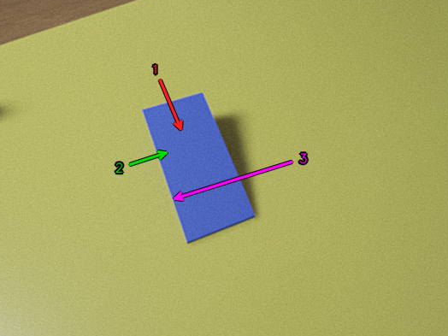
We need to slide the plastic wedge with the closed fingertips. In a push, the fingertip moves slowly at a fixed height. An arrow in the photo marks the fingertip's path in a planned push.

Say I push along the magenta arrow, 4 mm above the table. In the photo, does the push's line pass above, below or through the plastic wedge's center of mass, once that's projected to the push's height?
Below it

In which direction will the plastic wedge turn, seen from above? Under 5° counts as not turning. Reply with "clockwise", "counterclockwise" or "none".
clockwise
